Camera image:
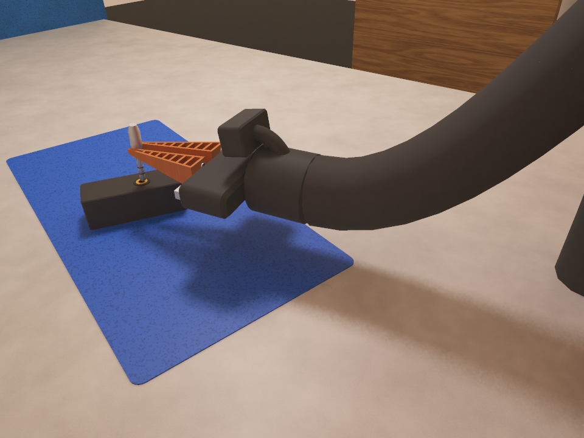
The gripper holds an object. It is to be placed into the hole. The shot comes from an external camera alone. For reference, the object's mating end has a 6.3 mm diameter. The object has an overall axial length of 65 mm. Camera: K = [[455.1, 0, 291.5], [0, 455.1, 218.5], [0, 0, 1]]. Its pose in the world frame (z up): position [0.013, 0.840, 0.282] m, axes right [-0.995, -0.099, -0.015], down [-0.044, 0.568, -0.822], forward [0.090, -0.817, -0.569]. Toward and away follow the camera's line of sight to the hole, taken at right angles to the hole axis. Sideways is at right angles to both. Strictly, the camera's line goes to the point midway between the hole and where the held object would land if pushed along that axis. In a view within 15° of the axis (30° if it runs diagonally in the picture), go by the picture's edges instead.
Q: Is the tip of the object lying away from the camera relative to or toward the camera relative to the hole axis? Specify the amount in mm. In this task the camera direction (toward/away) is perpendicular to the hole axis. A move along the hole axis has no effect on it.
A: Can't tell exactly from this view: probably between 10 mm toward and 0 mm. A closer look or another angle would help.

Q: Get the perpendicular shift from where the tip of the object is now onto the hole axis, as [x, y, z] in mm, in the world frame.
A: [2.5, -1.0, 0.0]

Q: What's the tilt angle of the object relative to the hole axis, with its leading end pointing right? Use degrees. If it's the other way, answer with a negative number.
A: -2

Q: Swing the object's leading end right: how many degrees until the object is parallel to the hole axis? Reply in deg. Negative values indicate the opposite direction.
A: 2

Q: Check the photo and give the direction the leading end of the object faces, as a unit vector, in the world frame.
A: [0.05, -0.03, -1.00]

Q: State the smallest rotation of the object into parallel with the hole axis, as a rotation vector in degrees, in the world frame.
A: [2, 3, 0]

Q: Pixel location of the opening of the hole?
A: (141, 181)

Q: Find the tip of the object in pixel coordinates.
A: (143, 180)

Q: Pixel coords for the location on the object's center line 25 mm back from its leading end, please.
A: (139, 159)

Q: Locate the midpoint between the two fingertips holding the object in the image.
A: (133, 147)

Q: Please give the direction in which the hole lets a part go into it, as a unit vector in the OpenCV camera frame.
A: [0.02, 0.82, 0.57]

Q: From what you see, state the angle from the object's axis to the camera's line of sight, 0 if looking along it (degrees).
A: 59

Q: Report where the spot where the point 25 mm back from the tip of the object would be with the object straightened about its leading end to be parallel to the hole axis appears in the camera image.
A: (138, 159)

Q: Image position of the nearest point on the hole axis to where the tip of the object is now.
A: (141, 179)
